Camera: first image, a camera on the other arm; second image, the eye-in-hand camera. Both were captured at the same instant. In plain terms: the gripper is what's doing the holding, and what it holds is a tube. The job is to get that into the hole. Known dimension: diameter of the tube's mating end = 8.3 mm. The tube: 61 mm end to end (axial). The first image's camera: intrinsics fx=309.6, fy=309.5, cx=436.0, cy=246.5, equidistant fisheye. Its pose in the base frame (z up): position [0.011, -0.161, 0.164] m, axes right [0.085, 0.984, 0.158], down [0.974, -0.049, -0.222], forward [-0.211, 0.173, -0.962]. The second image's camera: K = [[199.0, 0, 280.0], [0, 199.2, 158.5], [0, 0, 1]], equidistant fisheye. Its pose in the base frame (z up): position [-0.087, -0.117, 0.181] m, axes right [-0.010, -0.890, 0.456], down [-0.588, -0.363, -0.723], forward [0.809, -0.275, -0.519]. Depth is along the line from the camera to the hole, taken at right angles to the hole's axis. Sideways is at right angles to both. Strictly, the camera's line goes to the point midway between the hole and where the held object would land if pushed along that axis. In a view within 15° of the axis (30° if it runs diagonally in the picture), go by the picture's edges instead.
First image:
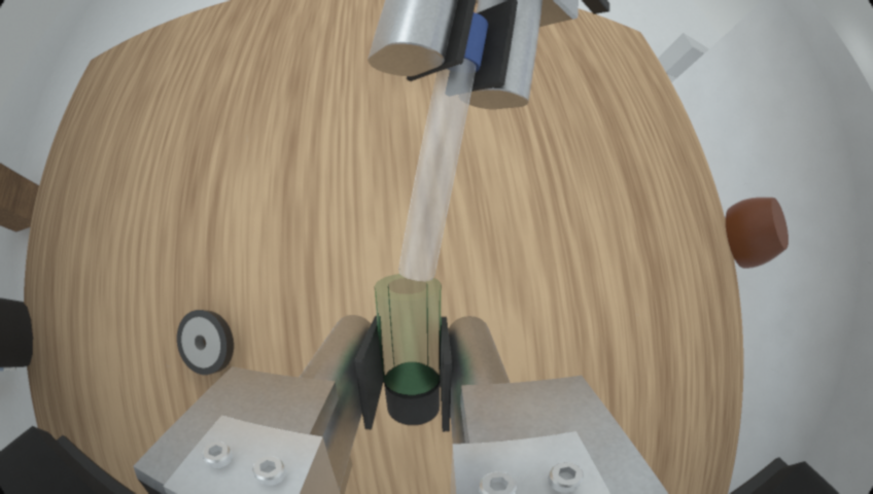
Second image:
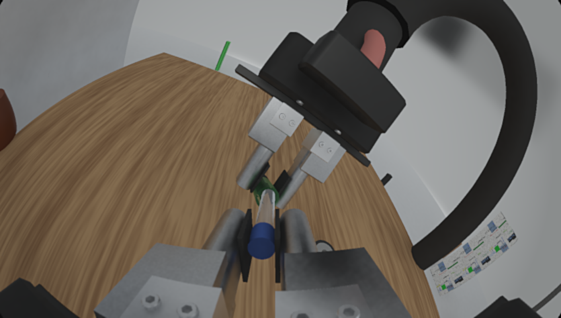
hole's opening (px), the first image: (407, 285)
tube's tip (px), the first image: (416, 275)
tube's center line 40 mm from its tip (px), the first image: (450, 100)
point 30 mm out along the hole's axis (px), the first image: (405, 157)
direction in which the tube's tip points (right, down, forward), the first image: [-0.19, 0.97, 0.17]
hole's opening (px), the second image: (267, 198)
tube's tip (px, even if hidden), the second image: (268, 194)
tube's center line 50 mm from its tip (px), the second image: (263, 233)
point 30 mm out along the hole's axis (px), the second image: (277, 217)
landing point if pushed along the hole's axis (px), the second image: (267, 192)
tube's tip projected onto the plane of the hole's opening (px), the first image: (416, 291)
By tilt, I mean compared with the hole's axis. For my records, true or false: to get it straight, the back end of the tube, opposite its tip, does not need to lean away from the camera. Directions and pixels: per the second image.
False
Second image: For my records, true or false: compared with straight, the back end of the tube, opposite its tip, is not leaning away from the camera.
True
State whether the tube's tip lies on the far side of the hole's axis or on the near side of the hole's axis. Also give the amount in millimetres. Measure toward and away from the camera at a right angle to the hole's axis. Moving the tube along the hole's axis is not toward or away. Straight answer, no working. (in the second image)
near side, 3.7 mm
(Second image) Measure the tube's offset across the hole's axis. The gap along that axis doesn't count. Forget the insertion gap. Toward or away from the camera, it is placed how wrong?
Too much toward the camera
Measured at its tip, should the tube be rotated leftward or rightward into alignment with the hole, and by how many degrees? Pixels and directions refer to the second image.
Leftward, 11°
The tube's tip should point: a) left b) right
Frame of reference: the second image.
a
